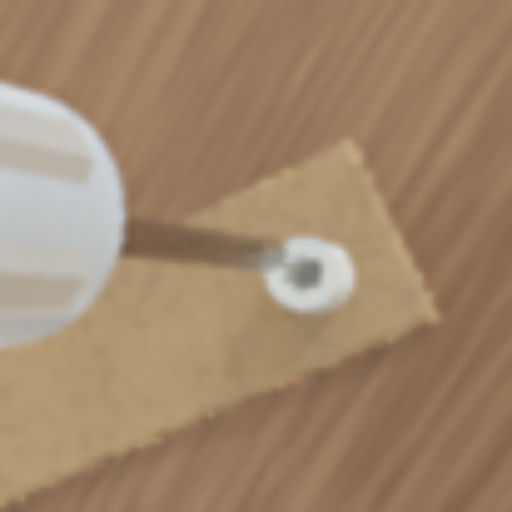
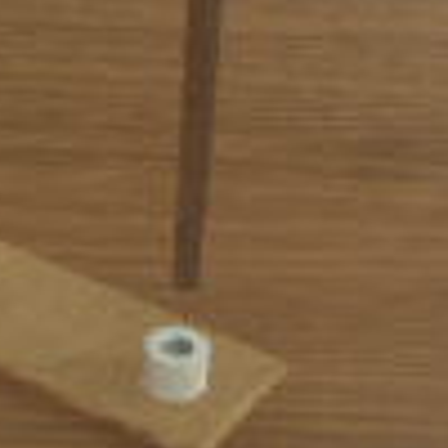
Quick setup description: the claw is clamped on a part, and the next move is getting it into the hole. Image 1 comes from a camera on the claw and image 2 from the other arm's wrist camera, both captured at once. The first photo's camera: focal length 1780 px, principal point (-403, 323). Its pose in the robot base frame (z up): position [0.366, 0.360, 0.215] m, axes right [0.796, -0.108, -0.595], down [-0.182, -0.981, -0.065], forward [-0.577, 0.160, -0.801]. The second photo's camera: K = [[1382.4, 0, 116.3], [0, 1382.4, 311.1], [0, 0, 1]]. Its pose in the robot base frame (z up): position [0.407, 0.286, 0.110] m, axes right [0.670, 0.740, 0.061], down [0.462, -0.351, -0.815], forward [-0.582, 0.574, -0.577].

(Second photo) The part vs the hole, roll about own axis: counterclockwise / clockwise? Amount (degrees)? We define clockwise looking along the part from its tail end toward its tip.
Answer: Unclear from this view: somewhere between 10 degrees clockwise and 24 degrees counterclockwise. A closer look or another angle would help.
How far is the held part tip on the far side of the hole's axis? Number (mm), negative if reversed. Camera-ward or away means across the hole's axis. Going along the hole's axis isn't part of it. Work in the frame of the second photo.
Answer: 1.6
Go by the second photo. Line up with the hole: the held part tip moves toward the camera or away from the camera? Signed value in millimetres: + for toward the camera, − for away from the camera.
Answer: 1.6
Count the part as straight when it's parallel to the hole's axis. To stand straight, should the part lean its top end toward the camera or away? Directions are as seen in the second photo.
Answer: away
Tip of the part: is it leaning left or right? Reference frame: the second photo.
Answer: Right.
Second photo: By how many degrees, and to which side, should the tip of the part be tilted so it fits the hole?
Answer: 2° to the left
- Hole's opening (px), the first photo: (303, 273)
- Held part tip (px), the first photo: (272, 256)
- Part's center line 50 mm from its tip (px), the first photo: (114, 235)
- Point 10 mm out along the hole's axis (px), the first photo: (277, 265)
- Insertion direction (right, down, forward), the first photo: [0.60, 0.07, 0.80]
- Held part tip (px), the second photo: (186, 284)
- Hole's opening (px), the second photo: (177, 346)
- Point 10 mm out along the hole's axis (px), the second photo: (184, 279)
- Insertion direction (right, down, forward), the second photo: [-0.06, 0.81, 0.58]
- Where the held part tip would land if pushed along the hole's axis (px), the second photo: (180, 339)
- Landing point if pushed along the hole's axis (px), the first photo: (293, 263)
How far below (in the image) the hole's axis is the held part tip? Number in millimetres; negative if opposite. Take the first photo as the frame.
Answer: -0.7
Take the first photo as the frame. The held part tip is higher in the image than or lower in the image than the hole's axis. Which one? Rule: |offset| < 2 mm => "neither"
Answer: neither
